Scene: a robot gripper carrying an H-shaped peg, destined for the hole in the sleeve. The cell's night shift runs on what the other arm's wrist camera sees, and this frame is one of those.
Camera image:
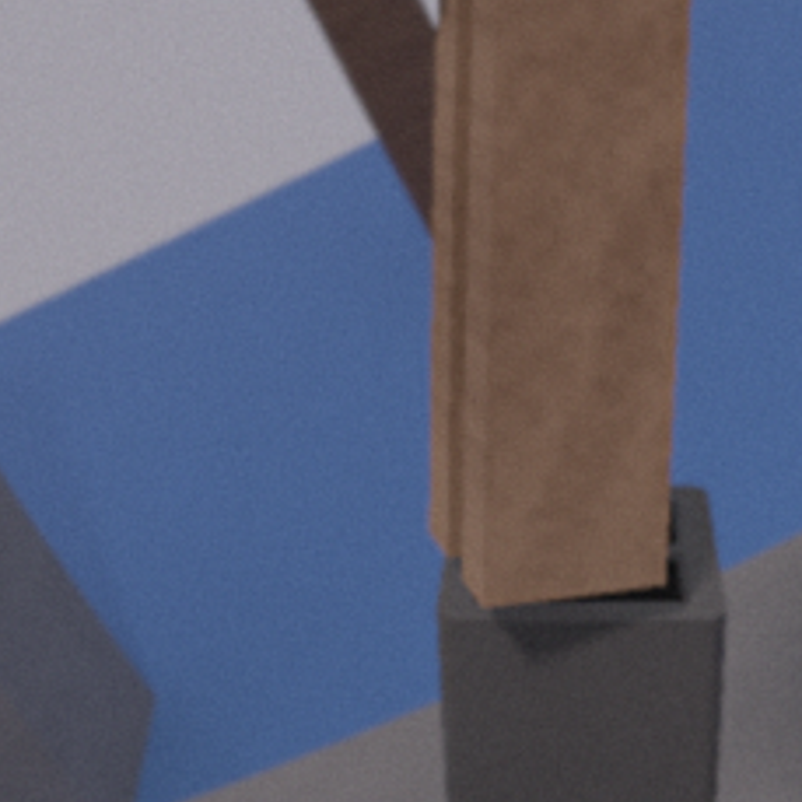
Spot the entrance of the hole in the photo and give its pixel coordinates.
(581, 548)

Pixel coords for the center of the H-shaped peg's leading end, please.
(543, 558)

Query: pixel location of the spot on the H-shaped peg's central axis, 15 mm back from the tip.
(551, 267)

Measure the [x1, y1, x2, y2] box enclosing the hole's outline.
[480, 502, 680, 599]

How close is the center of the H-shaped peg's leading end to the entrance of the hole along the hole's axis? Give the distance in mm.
3.1 mm

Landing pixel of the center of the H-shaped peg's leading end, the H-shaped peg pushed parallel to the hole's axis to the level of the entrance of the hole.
(544, 610)

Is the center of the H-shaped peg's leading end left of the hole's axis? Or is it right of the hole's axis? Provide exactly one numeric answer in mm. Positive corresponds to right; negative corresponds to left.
-1.9

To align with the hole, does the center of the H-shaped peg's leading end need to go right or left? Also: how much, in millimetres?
1.9 mm right

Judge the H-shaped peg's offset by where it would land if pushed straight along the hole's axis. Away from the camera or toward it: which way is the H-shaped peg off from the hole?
toward

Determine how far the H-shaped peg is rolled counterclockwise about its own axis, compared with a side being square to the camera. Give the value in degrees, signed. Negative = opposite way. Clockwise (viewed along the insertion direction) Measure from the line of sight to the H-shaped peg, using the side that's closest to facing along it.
20.1

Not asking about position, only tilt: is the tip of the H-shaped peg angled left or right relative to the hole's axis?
left

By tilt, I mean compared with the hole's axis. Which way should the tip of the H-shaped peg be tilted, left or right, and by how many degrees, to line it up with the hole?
Right, 1.9 degrees

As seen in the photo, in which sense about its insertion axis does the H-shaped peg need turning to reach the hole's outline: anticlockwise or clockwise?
clockwise

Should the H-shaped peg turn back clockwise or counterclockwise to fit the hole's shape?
clockwise

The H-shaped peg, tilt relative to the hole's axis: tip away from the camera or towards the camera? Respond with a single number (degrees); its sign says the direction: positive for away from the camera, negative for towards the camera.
-6.3

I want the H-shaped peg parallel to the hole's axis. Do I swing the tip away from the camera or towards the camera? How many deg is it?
6.3° away
